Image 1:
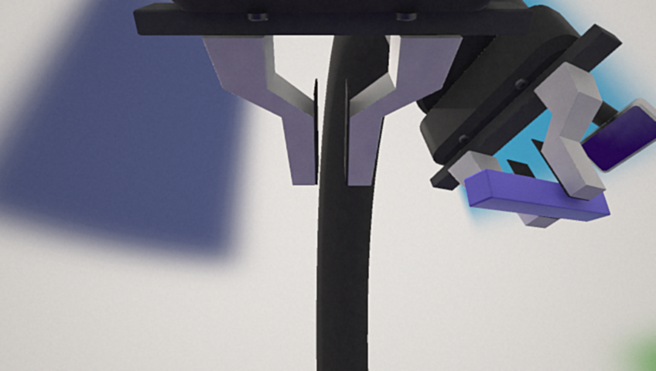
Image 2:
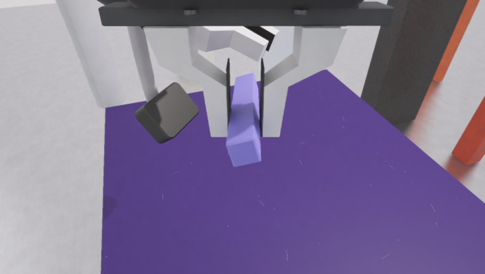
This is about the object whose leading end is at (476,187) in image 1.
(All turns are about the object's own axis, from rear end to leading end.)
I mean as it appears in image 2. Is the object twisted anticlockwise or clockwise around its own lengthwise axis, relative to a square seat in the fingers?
anticlockwise
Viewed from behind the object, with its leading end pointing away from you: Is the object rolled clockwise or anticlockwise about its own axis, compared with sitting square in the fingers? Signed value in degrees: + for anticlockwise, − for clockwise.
+15
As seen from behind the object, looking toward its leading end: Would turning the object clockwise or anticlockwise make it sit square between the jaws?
clockwise
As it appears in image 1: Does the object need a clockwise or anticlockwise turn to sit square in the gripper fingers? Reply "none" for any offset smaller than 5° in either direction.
anticlockwise
